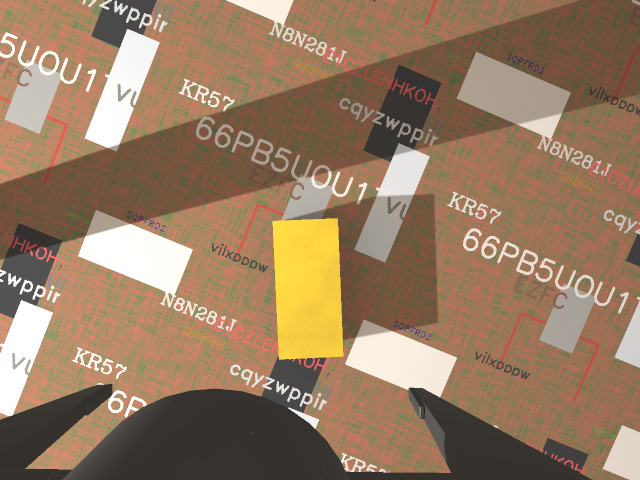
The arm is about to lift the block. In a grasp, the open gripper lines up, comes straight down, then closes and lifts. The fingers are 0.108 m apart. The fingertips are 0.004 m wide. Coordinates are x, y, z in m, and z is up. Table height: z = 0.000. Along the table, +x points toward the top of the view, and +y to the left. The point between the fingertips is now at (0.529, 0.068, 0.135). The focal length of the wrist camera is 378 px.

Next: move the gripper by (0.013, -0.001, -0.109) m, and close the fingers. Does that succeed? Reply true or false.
true

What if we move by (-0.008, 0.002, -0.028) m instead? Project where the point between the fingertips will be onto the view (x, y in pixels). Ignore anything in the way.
(265, 381)

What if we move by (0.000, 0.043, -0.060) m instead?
(195, 341)

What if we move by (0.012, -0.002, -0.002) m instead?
(266, 355)

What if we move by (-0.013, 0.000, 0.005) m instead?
(259, 434)
